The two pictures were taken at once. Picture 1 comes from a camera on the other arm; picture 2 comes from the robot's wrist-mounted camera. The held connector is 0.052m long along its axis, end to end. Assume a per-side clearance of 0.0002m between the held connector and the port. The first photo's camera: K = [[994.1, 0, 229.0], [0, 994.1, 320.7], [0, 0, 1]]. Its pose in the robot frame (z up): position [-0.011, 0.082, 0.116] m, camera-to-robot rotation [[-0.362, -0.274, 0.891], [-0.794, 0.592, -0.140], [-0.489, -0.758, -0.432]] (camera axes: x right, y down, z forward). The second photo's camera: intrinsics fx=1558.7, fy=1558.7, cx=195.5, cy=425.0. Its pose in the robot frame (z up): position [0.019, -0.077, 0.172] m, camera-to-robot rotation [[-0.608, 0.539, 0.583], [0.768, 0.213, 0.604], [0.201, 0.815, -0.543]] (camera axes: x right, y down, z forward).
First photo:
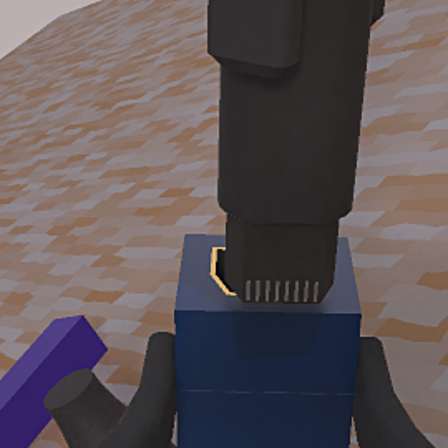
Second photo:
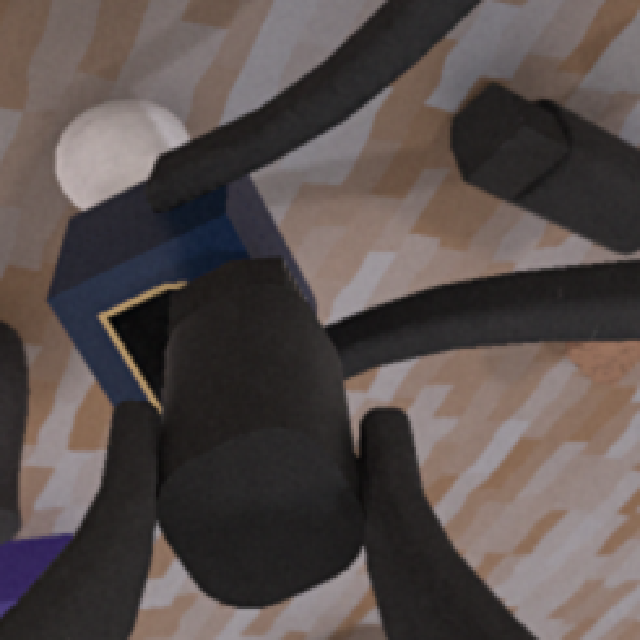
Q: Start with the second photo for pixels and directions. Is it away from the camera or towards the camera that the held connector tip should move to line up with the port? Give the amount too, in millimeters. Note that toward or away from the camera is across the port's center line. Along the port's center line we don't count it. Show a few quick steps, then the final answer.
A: The second photo: tip at (251, 317), port at (186, 345)
The first photo: tip at (278, 279), port at (267, 271)
Let g be the gap along the axis, d the offset away from the second photo's camera, and s the offset to the right in the second photo
s ≈ 8.5 mm
In the second photo it looks -4.5 mm out along the axis: 0.45 g + 0.89 d - 0.04 s = -4.5
In the first photo it looks -1.2 mm out along the axis: 0.89 g + 0.22 d - 0.41 s = -1.2
Solving: g = 4.3 mm, d = -6.8 mm
Answer: 6.8 mm away

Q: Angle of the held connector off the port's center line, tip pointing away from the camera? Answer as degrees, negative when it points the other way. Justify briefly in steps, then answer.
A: If it were straight, the held connector would be seen about 25° from end-on
It's seen about 24° from end-on
Its tail end leans 25 - 24 = 1° towards the camera, so its tip points away from the camera
Answer: 1

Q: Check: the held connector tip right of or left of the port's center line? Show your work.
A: Tip at (251, 317), port at (186, 345)
Gap along the axis ≈ 4.3 mm
Pushed straight in, it lands at (251, 303)
Its miss has a component of 63.1 px right
Scale that way ≈ 7.4 px/mm
Offset = 63.1 / 7.4 = 8.5 mm
Answer: right
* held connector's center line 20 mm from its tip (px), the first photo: (286, 159)
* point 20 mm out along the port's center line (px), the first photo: (270, 158)
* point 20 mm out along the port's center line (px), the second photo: (180, 416)
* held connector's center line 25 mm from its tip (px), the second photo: (255, 403)
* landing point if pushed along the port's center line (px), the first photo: (277, 303)
